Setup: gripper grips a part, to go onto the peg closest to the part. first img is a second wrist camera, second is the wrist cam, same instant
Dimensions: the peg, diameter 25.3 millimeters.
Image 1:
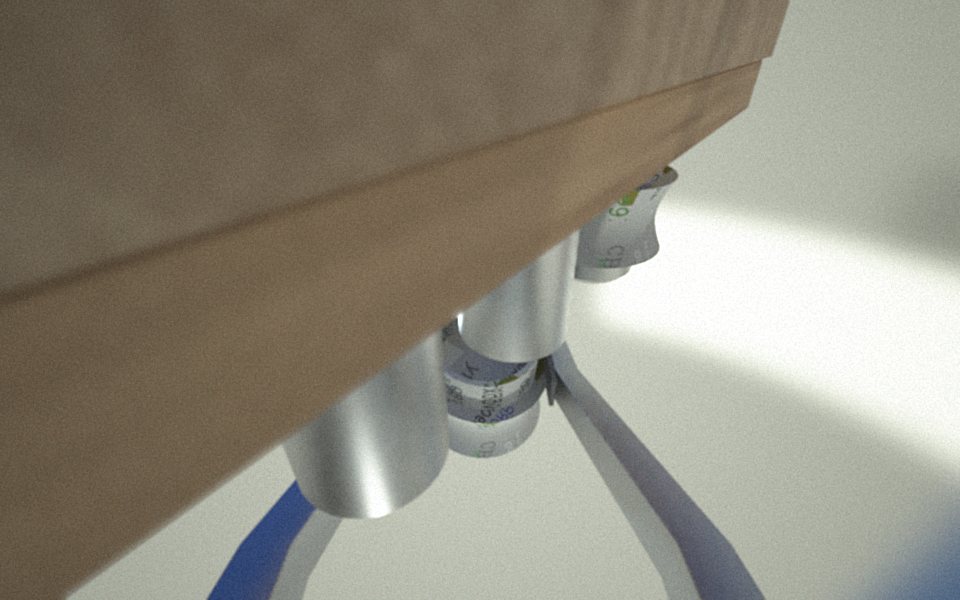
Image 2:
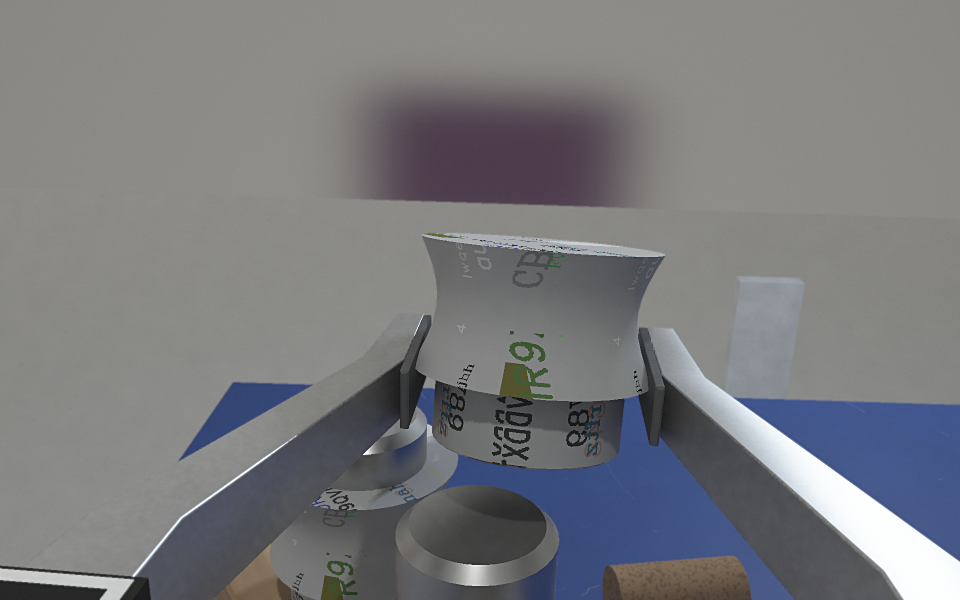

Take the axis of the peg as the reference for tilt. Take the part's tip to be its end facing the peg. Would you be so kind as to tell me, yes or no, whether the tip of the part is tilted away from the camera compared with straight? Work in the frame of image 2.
No

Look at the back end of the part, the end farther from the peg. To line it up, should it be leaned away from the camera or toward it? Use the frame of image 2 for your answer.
Toward it

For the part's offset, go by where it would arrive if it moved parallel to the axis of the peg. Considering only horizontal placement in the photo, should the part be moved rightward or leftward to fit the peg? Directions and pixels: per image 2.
It should be moved leftward.

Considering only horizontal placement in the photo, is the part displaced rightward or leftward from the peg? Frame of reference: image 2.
It's displaced rightward.

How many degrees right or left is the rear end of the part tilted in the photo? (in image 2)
2° right.

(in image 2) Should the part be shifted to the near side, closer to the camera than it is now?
Yes

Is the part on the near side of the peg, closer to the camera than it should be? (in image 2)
No

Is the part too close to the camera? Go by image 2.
No.
